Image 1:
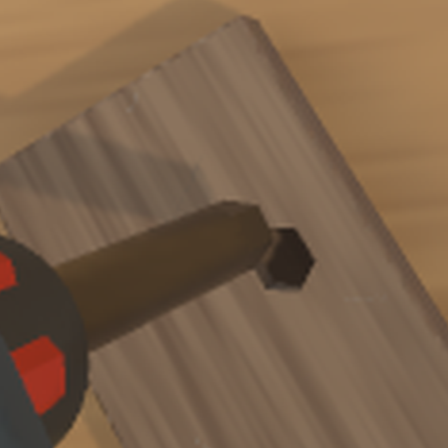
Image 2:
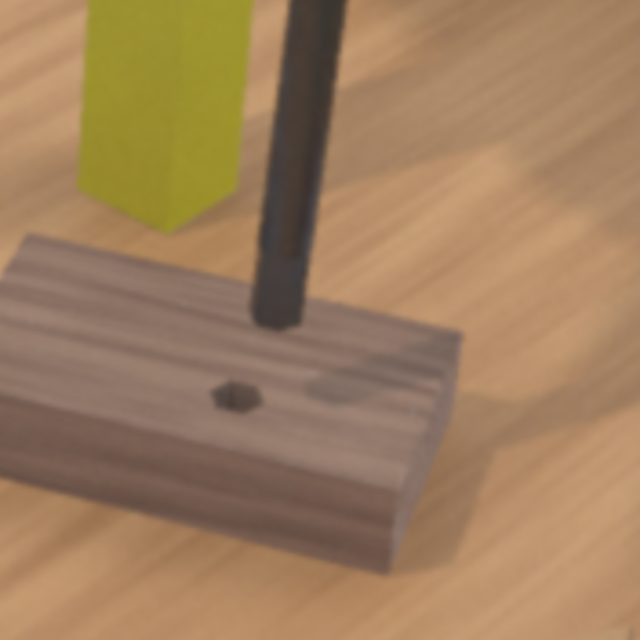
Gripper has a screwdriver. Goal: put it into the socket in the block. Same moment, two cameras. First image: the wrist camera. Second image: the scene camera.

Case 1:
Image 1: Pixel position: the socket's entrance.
(281, 259)
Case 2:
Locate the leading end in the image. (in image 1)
(242, 232)
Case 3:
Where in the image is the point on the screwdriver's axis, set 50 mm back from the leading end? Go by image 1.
(66, 311)
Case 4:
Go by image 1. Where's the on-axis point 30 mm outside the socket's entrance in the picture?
(235, 280)
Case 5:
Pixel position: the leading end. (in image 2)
(274, 320)
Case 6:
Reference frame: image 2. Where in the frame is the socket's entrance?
(236, 397)
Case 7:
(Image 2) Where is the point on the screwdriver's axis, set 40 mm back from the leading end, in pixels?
(317, 4)
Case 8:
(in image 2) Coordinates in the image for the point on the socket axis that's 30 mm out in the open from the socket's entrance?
(257, 187)
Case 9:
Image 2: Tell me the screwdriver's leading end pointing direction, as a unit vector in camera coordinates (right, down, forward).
[-0.07, 0.89, 0.44]
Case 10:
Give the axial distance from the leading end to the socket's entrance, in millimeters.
12.1 mm
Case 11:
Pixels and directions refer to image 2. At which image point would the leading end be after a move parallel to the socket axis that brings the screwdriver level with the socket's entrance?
(266, 403)
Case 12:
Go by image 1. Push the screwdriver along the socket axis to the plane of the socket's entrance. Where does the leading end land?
(260, 226)
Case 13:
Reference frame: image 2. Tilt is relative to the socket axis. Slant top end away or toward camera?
toward
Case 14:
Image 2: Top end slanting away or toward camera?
away
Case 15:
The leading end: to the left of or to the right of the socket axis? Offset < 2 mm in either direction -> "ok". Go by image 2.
Right
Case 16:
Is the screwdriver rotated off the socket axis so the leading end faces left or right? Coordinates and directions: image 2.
Left
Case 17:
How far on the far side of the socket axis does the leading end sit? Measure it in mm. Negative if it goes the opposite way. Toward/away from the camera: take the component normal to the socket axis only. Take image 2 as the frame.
-0.6
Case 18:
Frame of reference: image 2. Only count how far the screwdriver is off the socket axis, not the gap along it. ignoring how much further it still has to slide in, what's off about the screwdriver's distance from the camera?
it's too close
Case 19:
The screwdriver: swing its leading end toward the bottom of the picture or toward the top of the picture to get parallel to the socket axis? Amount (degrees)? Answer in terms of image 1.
Down, 4°
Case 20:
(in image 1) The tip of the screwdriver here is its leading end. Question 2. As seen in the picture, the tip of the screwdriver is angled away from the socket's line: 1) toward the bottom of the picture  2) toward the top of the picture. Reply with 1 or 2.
2
